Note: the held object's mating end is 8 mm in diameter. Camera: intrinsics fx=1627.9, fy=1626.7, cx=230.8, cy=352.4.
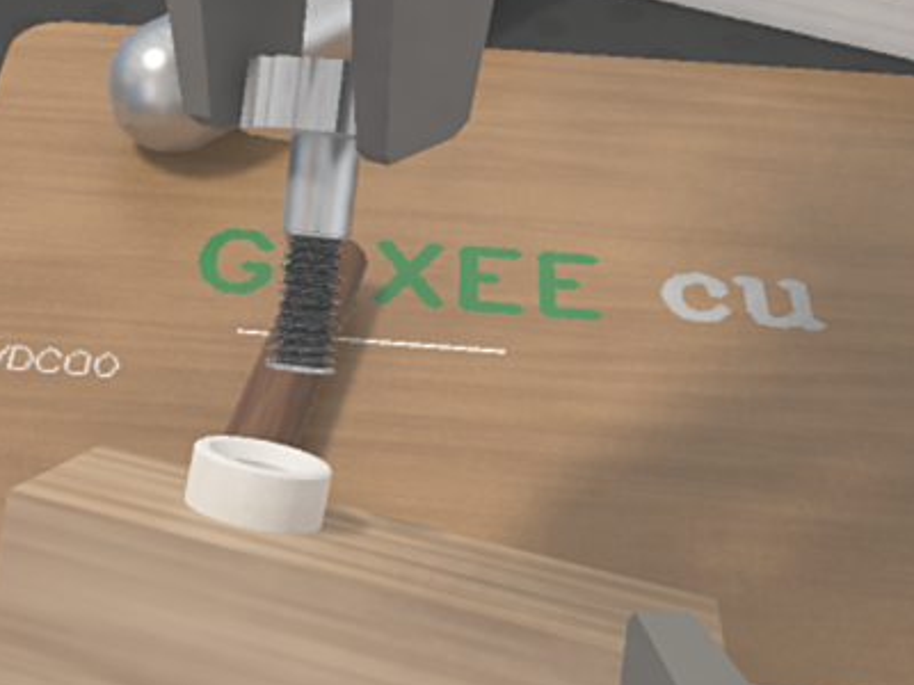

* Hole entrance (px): (264, 455)
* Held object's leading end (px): (299, 369)
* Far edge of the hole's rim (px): (266, 447)
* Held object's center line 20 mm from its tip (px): (321, 188)
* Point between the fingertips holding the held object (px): (325, 131)
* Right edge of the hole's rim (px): (303, 463)
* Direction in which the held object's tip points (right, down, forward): [-0.12, 0.99, 0.05]
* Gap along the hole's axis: 10.3 mm
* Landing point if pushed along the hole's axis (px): (280, 460)

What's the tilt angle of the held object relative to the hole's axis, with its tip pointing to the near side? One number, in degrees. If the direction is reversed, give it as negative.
+5.7

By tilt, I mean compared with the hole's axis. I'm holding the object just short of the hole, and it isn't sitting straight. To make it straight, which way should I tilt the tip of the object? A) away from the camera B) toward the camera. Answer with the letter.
A
